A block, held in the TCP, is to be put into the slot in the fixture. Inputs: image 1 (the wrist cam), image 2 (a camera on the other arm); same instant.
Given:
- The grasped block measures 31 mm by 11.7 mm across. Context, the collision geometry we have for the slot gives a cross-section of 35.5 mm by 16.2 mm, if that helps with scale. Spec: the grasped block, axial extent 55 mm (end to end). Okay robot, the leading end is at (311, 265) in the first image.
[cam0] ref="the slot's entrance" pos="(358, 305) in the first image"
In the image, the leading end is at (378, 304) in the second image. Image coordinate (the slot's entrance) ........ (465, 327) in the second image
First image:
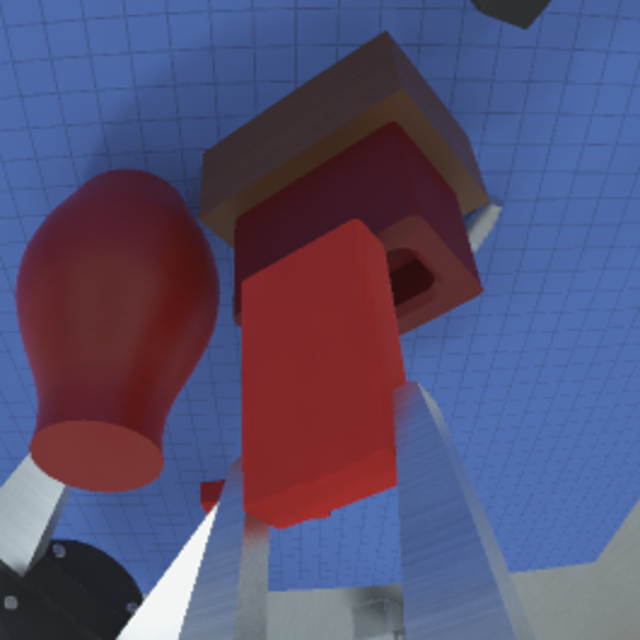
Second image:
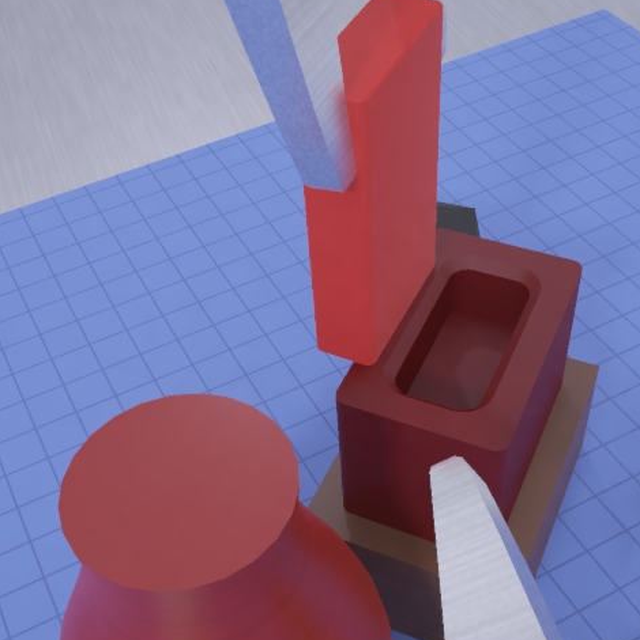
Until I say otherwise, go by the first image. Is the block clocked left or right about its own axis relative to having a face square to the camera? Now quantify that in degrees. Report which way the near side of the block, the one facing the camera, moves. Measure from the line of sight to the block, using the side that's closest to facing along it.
32 degrees left
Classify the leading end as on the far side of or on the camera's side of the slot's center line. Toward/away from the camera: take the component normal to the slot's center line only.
Camera's side
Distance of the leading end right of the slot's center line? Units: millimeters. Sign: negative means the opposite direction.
-9.4
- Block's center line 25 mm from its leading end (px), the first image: (319, 356)
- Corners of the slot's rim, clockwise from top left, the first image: (275, 321), (405, 249), (442, 289), (317, 354)
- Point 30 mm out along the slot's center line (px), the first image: (372, 414)
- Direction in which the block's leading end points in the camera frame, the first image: [-0.07, -0.73, 0.68]
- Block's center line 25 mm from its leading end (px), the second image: (375, 200)
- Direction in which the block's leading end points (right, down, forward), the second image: [0.05, 0.69, 0.73]
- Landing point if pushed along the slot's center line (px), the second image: (378, 305)
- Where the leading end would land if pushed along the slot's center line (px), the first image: (311, 264)
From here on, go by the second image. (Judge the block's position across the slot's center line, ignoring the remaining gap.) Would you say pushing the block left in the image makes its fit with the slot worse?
Yes
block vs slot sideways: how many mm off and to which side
16.4 mm, left
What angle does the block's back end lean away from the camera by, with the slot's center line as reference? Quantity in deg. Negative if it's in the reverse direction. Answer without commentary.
0
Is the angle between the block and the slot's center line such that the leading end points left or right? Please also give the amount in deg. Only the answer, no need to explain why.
0 degrees
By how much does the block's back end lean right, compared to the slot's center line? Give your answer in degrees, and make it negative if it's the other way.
0
